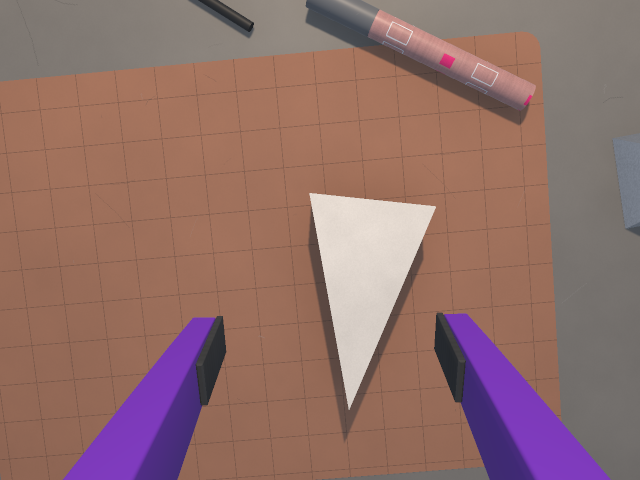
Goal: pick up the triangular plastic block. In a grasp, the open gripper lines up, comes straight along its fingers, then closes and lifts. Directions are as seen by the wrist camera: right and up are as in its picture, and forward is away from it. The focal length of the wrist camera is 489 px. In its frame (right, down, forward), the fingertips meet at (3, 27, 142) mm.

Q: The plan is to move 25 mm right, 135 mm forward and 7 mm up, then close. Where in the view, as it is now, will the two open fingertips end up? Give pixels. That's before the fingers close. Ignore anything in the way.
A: (314, 275) and (422, 274)

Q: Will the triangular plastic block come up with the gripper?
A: Yes

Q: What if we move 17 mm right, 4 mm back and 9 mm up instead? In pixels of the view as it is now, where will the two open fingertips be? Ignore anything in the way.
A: (282, 303) and (499, 299)

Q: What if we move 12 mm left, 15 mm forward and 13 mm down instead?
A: (197, 365) and (386, 362)
